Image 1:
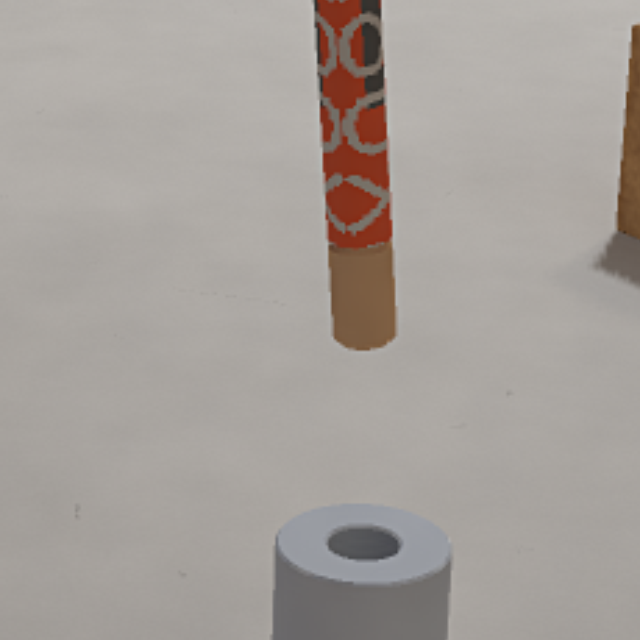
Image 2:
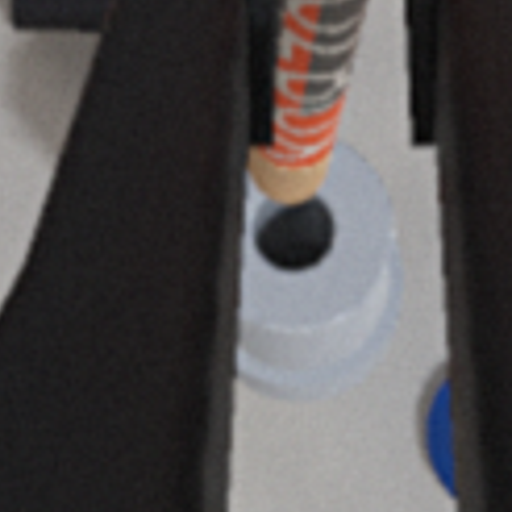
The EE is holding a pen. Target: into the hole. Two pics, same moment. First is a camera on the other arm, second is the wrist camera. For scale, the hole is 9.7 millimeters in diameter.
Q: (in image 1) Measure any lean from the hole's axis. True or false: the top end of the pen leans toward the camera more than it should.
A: False
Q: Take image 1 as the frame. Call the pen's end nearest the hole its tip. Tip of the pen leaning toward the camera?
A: Yes
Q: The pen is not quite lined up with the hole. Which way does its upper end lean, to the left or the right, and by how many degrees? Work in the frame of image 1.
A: To the left, 5°
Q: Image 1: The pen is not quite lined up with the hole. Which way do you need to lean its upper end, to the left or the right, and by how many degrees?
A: To the right, 5°
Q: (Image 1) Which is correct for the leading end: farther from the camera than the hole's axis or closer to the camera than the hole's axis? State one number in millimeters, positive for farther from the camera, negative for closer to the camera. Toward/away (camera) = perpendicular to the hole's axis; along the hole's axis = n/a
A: -0.6
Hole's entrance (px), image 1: [363, 542]
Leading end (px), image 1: [365, 341]
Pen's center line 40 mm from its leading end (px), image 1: [349, 38]
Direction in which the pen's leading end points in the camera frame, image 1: [0.07, 0.94, 0.33]
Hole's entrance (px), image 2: [293, 228]
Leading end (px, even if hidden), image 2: [287, 166]
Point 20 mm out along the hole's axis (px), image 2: [289, 194]
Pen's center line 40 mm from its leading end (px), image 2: [310, 43]
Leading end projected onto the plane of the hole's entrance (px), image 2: [293, 218]
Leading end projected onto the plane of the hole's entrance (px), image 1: [356, 544]
